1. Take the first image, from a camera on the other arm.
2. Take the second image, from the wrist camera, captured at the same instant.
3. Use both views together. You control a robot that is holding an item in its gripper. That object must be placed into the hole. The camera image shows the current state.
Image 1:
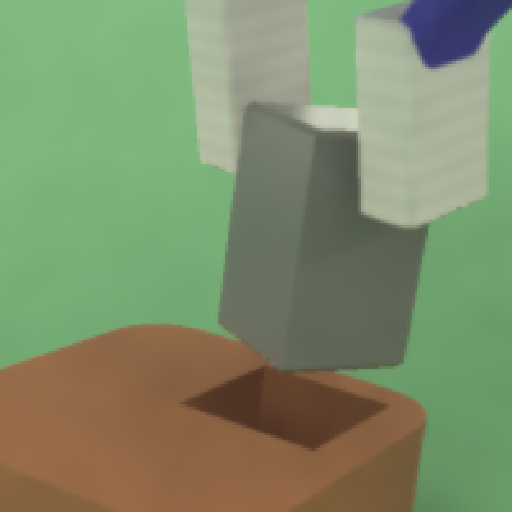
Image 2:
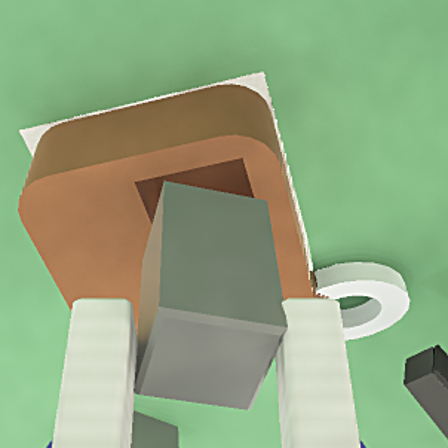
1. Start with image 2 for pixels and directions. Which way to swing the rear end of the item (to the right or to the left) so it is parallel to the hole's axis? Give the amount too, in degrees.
left, 1°
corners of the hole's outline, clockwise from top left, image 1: [178, 403], [264, 365], [390, 405], [313, 450]
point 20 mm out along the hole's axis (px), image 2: [203, 288]
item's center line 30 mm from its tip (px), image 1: [341, 125]
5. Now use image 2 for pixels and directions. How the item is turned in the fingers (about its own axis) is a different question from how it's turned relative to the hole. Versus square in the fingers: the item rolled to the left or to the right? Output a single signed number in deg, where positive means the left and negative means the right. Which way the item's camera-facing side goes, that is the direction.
-14
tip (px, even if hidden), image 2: [203, 227]
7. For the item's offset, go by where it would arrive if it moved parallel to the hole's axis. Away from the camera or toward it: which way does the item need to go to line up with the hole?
away
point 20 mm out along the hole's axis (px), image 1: [303, 261]
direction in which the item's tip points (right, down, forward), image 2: [-0.03, -0.54, 0.84]
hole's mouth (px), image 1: [287, 404]
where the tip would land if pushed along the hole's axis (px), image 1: [301, 401]
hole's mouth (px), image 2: [202, 211]
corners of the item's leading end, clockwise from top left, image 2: [168, 182], [260, 200], [235, 269], [148, 254]
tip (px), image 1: [308, 347]
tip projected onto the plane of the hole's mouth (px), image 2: [202, 200]
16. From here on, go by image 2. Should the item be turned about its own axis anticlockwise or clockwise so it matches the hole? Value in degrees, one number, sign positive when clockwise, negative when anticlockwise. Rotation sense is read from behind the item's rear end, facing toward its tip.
-29
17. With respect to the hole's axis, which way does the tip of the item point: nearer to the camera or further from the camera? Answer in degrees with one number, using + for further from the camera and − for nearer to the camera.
+2
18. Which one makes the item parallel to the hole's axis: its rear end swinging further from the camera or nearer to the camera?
further
